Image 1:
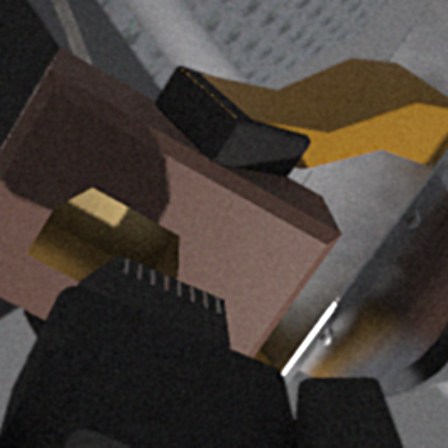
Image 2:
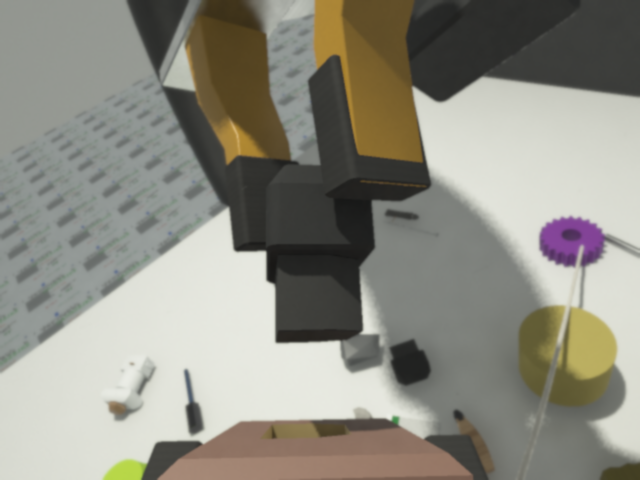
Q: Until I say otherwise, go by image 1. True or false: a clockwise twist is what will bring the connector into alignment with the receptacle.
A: True

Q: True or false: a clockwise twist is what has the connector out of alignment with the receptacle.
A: False

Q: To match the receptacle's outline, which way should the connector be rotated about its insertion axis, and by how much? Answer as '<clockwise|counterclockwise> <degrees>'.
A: clockwise 6

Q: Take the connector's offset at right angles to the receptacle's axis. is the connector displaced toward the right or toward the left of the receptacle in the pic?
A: toward the right

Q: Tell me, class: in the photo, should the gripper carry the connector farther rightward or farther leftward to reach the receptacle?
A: It should carry it farther leftward.

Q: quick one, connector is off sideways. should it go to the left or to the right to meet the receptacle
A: to the left

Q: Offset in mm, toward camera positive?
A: -1.0 mm

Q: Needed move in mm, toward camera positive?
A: 1.0 mm

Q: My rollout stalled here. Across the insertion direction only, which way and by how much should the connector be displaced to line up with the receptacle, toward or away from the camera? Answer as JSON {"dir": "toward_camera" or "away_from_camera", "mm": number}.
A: {"dir": "toward_camera", "mm": 1.0}
